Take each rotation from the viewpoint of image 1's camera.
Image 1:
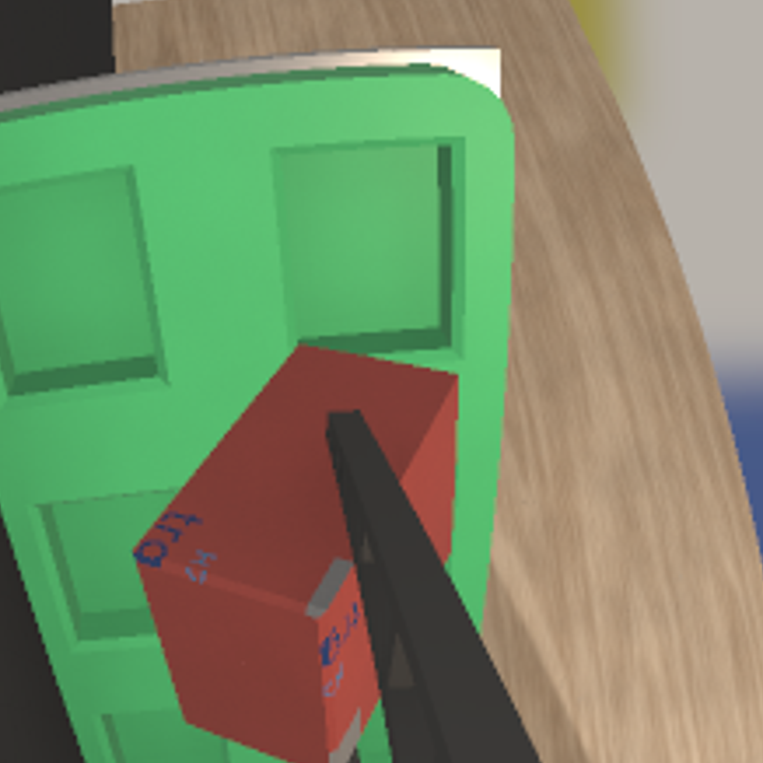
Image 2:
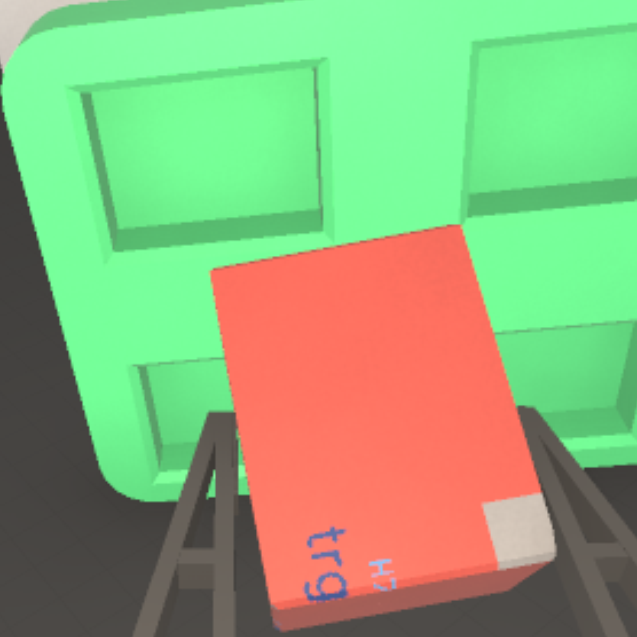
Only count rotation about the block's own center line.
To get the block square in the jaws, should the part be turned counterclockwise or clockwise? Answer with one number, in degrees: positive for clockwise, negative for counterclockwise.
3
